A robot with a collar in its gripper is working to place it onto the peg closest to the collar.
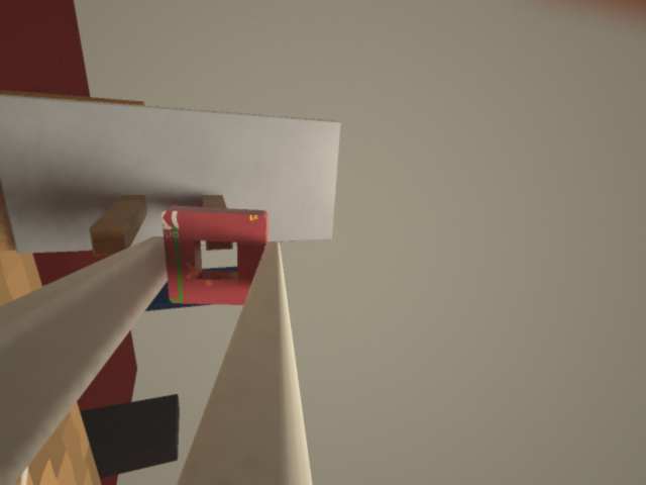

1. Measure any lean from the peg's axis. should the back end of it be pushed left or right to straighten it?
right
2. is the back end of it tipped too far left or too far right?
left
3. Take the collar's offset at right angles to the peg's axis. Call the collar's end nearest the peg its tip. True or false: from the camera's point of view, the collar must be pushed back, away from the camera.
False
